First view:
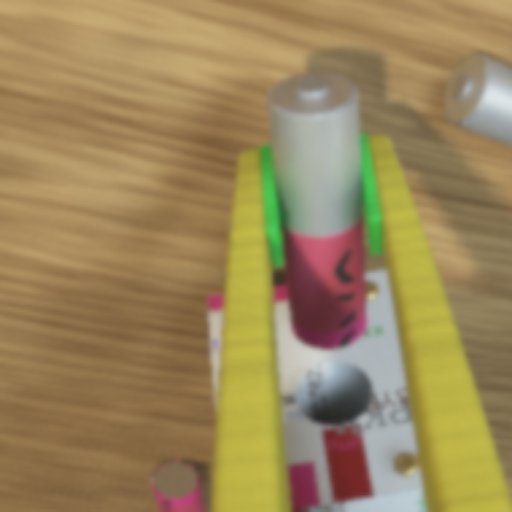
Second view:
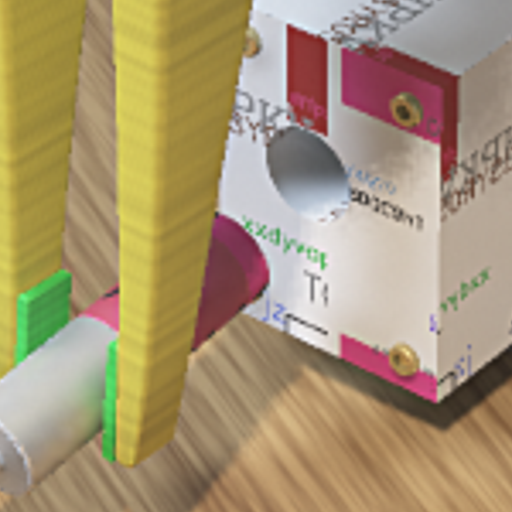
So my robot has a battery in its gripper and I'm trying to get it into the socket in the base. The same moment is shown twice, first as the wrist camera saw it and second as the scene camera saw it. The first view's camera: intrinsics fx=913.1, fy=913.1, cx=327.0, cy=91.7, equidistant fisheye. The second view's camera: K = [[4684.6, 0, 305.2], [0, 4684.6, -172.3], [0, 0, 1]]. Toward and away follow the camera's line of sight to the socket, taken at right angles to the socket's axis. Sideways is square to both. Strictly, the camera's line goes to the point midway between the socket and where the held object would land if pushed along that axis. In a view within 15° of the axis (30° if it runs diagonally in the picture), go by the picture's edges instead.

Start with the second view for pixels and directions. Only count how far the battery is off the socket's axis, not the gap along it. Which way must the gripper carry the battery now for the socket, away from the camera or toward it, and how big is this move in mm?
Toward the camera, 4.3 mm.
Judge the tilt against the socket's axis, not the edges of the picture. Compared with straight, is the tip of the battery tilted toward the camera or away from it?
The tip is tilted 7° toward the camera.
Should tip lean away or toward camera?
away
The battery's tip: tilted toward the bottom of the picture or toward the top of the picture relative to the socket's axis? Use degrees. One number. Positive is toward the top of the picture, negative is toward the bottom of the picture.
4
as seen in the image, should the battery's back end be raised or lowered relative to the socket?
it should be raised.
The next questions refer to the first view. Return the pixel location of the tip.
(329, 324)
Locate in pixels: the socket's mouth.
(334, 393)
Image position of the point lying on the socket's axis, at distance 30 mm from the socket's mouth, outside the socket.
(322, 299)
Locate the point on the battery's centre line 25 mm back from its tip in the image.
(321, 219)
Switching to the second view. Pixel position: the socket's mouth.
(308, 174)
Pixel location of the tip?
(233, 251)
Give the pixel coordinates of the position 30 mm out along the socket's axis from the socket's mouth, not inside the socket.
(174, 269)
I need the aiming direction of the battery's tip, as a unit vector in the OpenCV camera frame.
[0.64, -0.50, 0.58]
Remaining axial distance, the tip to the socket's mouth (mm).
16.0 mm
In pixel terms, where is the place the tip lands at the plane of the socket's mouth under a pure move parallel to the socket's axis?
(303, 201)
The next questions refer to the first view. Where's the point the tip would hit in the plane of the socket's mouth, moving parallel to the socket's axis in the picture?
(334, 371)
